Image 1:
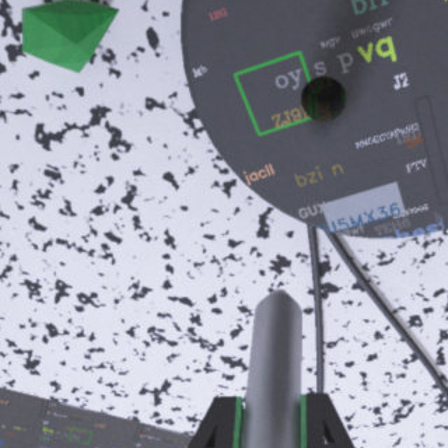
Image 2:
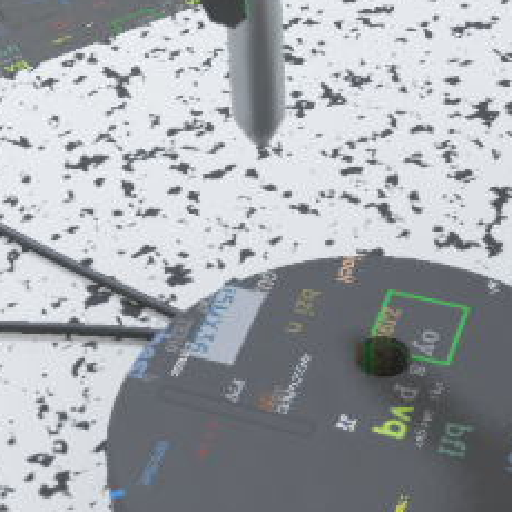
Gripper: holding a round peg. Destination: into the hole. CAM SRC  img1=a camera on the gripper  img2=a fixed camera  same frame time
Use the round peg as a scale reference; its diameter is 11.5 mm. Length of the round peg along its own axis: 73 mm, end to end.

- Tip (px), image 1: (279, 296)
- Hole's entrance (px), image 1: (323, 99)
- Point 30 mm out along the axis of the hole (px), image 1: (327, 147)
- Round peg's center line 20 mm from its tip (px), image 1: (276, 350)
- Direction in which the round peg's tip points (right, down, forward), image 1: [-0.02, -0.59, 0.81]
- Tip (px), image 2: (260, 138)
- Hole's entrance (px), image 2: (382, 356)
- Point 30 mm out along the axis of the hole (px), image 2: (382, 248)
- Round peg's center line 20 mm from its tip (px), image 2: (256, 62)
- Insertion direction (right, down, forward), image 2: [0.12, 0.81, 0.57]
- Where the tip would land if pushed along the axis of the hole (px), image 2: (266, 250)
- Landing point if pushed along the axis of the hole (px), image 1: (282, 229)
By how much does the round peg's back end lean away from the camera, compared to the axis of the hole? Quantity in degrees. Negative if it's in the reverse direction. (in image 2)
1
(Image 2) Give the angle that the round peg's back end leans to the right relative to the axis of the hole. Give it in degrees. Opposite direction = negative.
0
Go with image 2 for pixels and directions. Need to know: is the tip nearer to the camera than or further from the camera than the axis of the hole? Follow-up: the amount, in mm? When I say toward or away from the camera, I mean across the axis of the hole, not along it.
32.3 mm further
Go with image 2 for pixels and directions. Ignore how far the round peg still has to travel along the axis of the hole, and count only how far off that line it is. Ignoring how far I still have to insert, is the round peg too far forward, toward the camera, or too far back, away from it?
It's too far back.
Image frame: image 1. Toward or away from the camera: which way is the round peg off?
Away from the camera
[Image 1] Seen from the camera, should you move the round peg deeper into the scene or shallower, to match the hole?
Shallower
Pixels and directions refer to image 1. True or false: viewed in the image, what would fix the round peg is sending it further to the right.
True
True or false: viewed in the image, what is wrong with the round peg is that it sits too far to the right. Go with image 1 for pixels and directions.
False
